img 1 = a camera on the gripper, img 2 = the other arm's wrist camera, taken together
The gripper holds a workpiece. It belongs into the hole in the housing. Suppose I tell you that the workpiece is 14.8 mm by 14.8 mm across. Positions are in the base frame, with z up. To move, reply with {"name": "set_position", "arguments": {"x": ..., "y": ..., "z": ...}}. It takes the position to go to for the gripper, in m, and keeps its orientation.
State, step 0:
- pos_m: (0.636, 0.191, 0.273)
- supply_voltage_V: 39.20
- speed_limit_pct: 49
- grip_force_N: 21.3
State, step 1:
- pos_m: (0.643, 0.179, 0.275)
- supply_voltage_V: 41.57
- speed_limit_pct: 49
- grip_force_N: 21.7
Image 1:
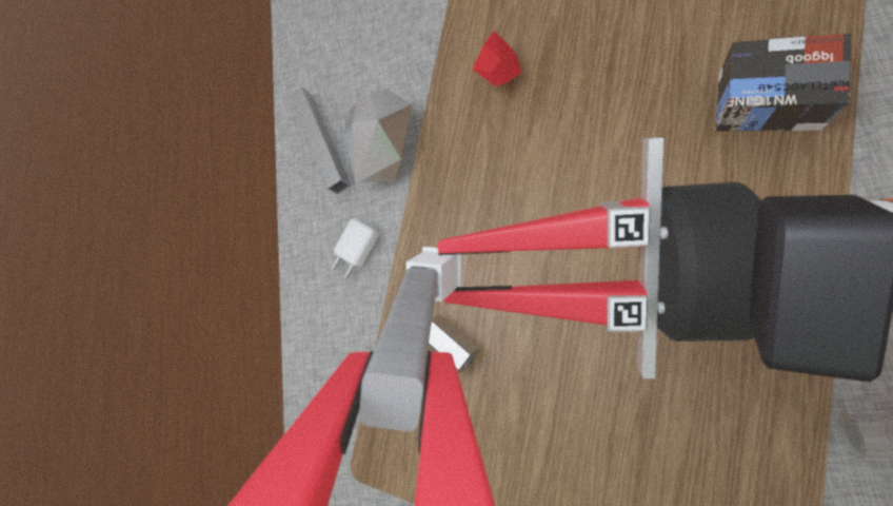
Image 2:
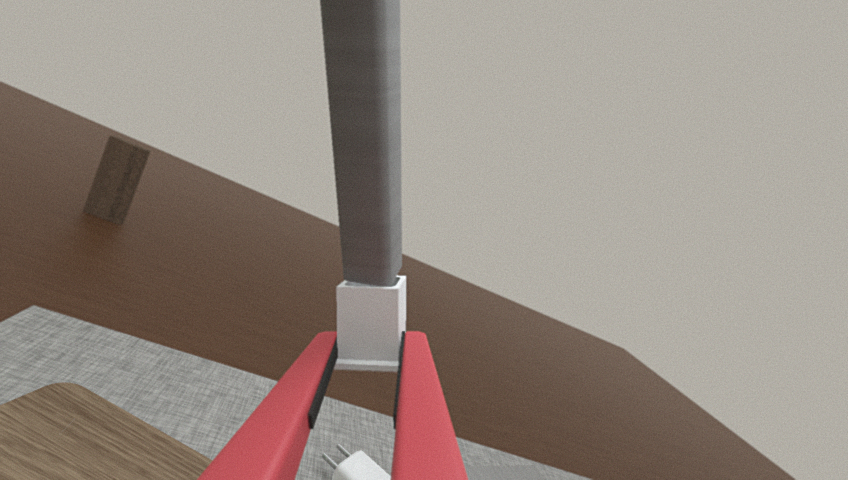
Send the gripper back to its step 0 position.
{"name": "set_position", "arguments": {"x": 0.636, "y": 0.191, "z": 0.273}}
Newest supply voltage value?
41.57 V
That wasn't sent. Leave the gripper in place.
{"name": "set_position", "arguments": {"x": 0.643, "y": 0.179, "z": 0.275}}
